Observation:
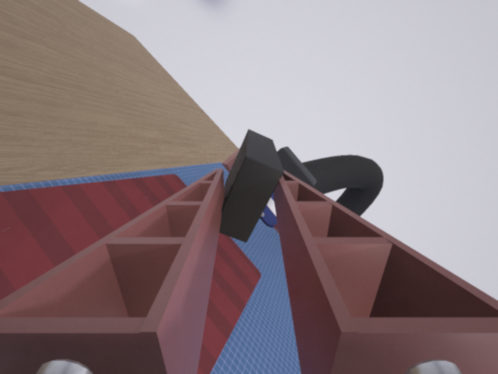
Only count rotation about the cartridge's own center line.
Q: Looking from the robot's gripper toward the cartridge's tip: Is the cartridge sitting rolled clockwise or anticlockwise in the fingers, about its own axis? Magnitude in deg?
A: clockwise, 24°
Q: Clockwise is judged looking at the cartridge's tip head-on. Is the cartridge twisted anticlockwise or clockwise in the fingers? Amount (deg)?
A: anticlockwise, 24°
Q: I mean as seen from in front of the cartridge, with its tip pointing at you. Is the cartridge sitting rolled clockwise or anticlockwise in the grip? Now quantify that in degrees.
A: anticlockwise, 24°
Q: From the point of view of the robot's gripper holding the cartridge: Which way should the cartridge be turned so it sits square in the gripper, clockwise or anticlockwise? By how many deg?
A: anticlockwise, 24°
